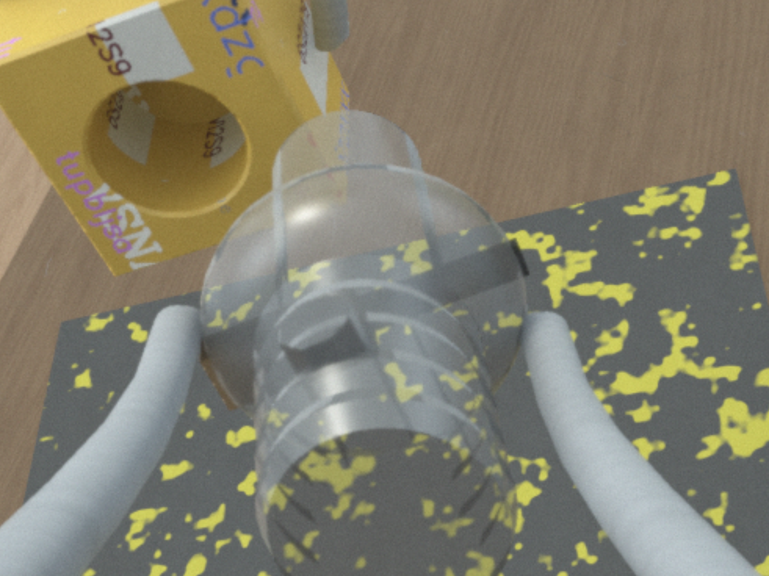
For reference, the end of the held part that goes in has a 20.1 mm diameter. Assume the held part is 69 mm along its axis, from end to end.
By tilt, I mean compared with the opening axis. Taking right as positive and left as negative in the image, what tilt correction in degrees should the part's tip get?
3°

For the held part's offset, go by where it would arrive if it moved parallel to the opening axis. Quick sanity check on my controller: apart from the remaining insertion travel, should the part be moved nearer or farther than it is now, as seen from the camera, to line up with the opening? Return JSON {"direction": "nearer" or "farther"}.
{"direction": "farther"}

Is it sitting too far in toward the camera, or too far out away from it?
Too far in toward the camera

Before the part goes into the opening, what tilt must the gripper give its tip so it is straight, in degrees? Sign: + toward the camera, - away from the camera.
+7°

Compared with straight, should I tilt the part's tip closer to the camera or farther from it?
Closer to the camera.

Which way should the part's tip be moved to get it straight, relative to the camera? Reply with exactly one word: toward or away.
toward

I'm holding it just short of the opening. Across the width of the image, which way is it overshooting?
To the right.

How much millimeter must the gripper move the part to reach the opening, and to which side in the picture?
25 mm to the left
